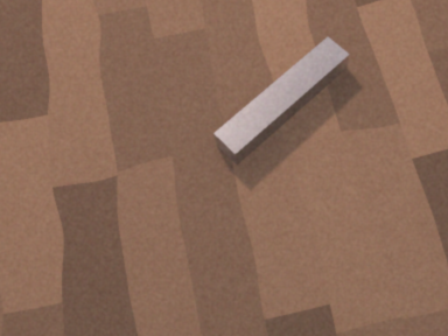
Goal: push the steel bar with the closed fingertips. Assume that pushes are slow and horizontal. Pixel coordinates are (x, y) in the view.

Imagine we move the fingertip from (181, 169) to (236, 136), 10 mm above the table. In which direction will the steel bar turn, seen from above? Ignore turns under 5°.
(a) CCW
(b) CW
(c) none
c
